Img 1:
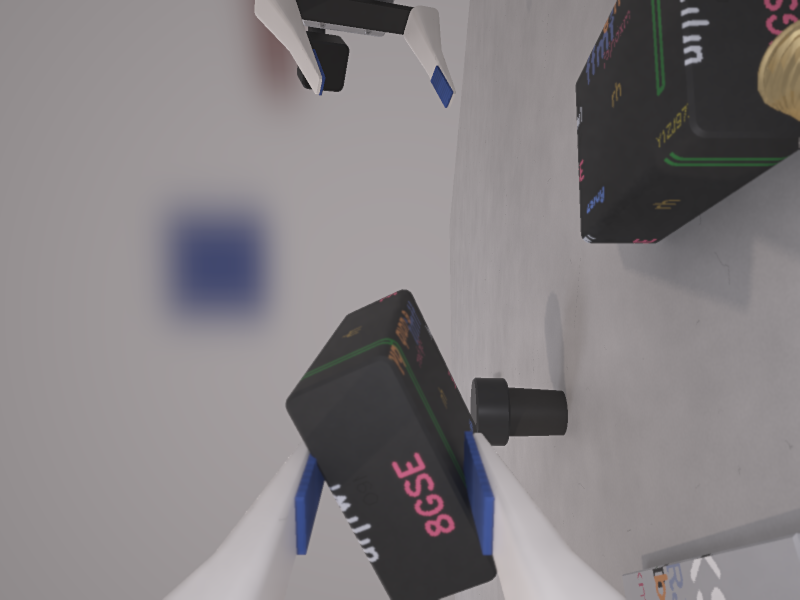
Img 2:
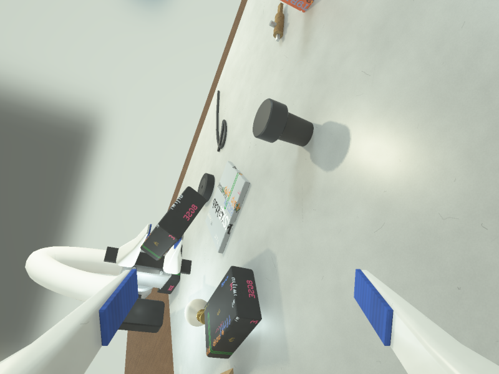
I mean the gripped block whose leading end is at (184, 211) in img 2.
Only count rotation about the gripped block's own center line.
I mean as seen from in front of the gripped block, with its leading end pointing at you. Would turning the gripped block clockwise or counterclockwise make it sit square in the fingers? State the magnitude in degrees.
Counterclockwise, 26°
